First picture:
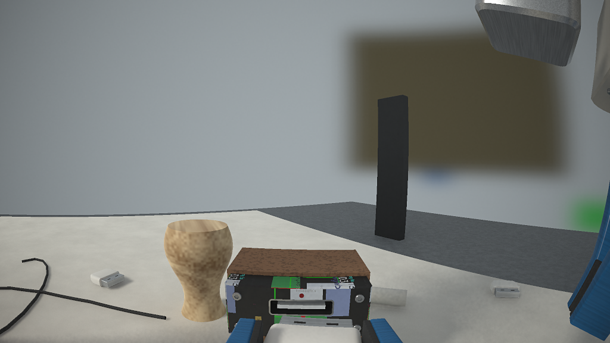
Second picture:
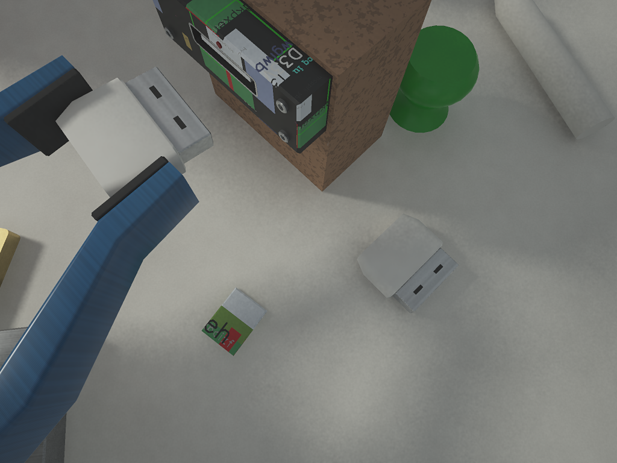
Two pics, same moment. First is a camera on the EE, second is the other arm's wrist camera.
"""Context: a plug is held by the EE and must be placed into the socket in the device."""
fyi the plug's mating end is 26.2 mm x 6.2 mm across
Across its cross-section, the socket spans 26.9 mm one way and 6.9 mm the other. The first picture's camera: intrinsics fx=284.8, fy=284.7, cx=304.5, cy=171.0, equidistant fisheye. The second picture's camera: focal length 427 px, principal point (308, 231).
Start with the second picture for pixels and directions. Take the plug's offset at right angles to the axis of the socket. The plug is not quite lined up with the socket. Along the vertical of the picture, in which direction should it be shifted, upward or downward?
Upward

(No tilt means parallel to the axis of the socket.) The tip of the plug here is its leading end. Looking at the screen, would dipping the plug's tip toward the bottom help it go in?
No

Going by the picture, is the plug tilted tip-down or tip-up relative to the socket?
tip-down

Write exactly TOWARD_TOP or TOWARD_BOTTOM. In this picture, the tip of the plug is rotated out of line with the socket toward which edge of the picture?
TOWARD_BOTTOM

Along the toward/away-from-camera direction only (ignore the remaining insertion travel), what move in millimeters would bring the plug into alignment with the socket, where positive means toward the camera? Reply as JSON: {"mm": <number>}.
{"mm": -5.2}
